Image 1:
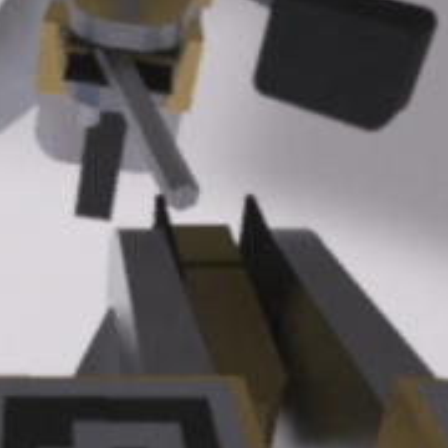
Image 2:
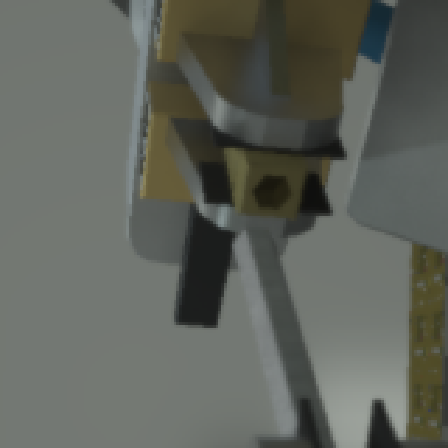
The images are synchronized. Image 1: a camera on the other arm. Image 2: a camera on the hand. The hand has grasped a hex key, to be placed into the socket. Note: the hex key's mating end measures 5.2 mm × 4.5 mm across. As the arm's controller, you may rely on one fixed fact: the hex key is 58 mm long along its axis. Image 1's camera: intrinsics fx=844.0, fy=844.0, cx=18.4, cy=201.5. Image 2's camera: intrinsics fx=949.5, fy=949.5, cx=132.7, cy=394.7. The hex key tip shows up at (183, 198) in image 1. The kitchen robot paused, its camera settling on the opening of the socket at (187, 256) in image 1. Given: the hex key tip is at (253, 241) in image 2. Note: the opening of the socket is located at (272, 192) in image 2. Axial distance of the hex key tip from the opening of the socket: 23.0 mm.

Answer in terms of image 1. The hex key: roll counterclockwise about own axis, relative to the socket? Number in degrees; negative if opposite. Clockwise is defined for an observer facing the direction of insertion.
6
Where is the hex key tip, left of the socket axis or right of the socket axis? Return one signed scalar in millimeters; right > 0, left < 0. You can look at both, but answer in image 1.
1.6
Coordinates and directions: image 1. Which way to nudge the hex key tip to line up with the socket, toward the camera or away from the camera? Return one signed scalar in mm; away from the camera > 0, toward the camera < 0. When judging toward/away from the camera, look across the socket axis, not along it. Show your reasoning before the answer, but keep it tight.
Image 1: tip at (183, 198), socket at (187, 256)
Image 2: tip at (253, 241), socket at (272, 192)
Let g be the gap along the axis, d the offset away from image 1's camera, and s the offset to the right in image 1
s ≈ 1.6 mm
In image 1 it looks 7.9 mm out along the axis: 0.58 g - 0.81 d + 0.01 s = 7.9
In image 2 it looks -3.7 mm across the axis (right is positive): -0.72 d + 0.69 s = -3.7
Solving: g = 22.9 mm, d = 6.7 mm
=> -6.7
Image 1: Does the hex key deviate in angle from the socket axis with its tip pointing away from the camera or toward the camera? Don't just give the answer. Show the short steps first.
Tip at (183, 198)
30 mm back along its center line: (132, 96)
If it were straight, that would be at (156, 109)
The difference has a component of 21.3 px toward the camera
At about 5.38 px/mm, that's 21.3 / 5.38 = 4.0 mm
Its rear end leans asin(4.0 / 30) = 8° that way, so its tip points away from the camera
=> Away
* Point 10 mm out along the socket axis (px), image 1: (174, 210)
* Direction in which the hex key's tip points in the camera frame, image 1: [0.13, 0.58, -0.81]
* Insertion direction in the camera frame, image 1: [-0.02, 0.51, -0.86]
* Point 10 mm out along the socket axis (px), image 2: (281, 224)
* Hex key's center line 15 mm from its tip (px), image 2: (275, 322)
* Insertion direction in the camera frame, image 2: [0.00, -0.60, 0.80]
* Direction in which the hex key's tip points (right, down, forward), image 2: [-0.08, -0.72, 0.69]
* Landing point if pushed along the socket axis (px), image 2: (236, 164)
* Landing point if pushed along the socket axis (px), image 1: (214, 298)
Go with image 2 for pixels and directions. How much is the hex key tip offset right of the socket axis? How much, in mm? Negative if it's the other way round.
-3.9
